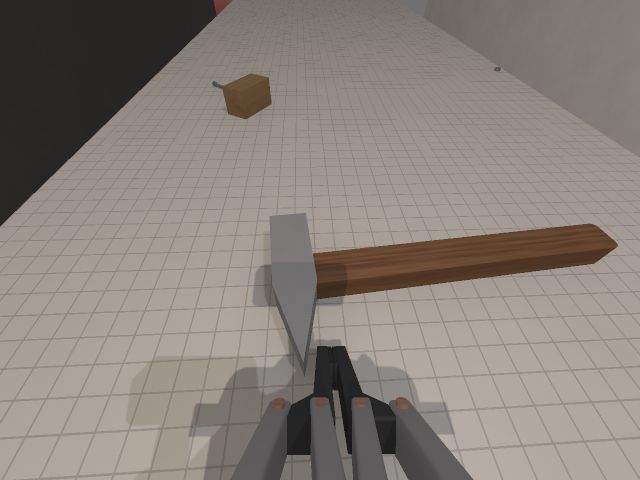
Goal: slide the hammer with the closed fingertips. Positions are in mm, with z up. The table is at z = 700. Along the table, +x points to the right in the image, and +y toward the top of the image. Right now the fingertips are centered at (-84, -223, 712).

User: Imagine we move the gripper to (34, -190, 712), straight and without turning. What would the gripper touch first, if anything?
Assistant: Nothing
